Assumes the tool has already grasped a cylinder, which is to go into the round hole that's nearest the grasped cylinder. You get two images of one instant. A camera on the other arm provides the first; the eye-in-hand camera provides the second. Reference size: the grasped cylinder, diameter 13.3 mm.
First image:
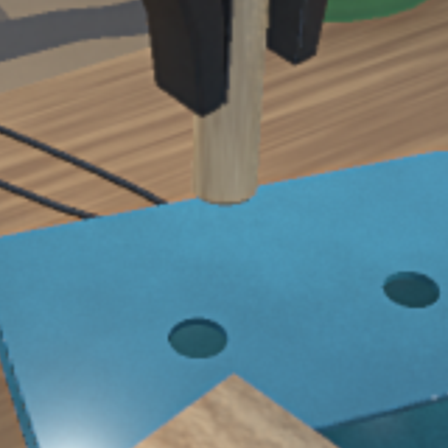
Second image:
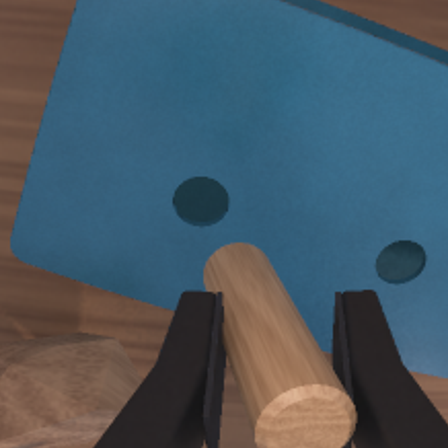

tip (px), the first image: (224, 195)
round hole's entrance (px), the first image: (198, 338)
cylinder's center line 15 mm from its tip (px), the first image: (227, 122)
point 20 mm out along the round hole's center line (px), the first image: (200, 268)
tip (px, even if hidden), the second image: (236, 272)
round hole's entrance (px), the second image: (201, 202)
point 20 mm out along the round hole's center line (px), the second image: (198, 245)
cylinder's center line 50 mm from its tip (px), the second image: (302, 418)
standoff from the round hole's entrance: 33.9 mm
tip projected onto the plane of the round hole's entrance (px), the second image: (233, 193)
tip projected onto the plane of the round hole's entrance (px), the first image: (217, 318)
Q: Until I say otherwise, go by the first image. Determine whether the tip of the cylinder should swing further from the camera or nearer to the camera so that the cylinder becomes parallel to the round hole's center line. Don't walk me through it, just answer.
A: further
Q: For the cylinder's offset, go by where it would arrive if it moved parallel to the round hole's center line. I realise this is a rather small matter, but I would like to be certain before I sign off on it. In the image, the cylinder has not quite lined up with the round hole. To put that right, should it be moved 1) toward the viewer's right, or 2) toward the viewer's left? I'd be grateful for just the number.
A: 2
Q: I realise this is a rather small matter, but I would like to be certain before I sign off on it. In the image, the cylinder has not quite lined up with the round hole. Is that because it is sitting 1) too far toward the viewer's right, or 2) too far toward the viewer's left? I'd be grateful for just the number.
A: 1
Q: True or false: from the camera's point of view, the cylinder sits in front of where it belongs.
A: False
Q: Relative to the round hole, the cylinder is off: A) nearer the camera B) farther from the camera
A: B
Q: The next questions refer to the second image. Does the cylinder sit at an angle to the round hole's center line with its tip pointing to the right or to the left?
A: left
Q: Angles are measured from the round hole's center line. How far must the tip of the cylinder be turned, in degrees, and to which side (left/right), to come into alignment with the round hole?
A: 8 degrees, right
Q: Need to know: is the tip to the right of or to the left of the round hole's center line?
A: right
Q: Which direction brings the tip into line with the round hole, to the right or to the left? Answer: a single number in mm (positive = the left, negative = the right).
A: 7.6
